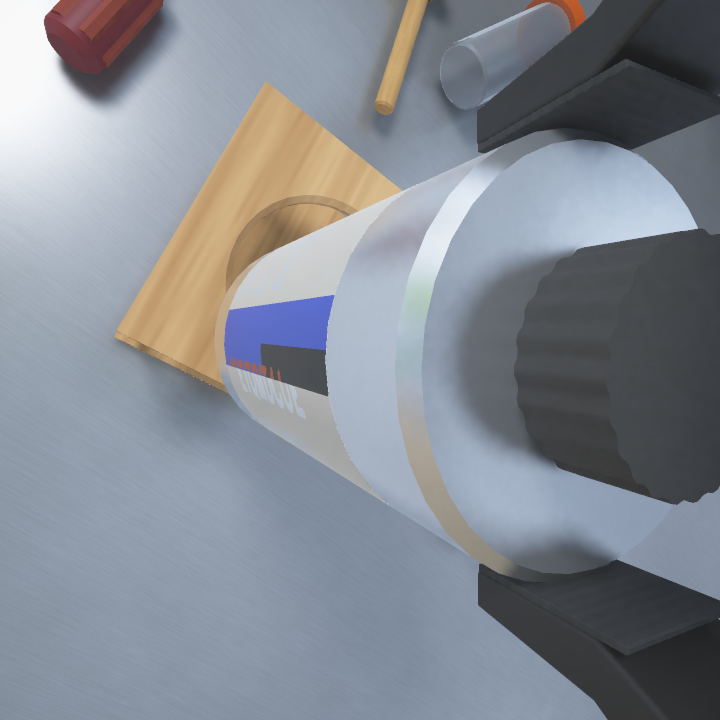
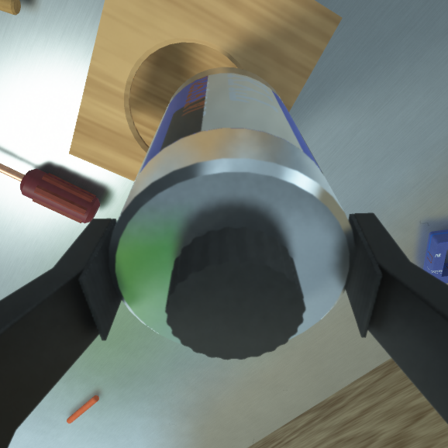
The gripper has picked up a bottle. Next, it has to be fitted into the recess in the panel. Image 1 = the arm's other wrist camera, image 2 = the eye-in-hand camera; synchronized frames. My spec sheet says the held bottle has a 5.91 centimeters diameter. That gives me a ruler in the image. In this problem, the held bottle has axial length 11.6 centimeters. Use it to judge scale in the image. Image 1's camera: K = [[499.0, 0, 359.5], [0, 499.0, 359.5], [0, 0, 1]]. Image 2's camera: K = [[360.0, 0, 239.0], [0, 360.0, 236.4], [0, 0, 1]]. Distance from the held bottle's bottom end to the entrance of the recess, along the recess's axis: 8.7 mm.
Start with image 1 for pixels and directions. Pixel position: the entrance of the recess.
(321, 291)

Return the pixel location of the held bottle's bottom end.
(309, 341)

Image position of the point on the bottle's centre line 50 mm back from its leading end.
(390, 347)

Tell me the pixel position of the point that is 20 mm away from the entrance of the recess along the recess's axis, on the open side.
(347, 283)

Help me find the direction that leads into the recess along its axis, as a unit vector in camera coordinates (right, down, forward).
[-0.45, 0.00, 0.89]

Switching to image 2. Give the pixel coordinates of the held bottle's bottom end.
(226, 133)

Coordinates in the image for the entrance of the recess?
(190, 112)

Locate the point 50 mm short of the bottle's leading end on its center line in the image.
(229, 180)

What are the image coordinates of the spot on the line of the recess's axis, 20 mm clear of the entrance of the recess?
(185, 125)

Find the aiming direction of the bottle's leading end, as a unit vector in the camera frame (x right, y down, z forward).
[-0.05, -0.57, 0.82]

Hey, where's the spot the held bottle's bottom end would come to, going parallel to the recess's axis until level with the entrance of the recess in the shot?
(227, 128)

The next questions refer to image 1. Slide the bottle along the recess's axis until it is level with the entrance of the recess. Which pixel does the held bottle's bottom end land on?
(299, 342)

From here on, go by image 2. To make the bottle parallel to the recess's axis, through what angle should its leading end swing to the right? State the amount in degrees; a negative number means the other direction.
+3.1

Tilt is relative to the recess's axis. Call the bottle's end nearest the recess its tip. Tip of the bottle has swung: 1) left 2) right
1

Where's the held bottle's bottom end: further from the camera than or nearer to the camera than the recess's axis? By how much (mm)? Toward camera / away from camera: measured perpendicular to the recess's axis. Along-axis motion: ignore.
Further, 1.8 mm

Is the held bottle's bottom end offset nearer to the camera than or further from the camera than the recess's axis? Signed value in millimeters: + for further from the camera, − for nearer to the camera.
+1.8

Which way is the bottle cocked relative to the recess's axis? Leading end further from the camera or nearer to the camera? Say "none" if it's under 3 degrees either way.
none

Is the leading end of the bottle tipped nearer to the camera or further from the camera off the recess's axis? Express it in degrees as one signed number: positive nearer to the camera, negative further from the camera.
-1.0

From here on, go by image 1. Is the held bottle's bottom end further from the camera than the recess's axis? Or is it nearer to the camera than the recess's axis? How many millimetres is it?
Nearer, 11.6 mm

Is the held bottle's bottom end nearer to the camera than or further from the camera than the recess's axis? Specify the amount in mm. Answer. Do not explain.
Nearer, 11.6 mm
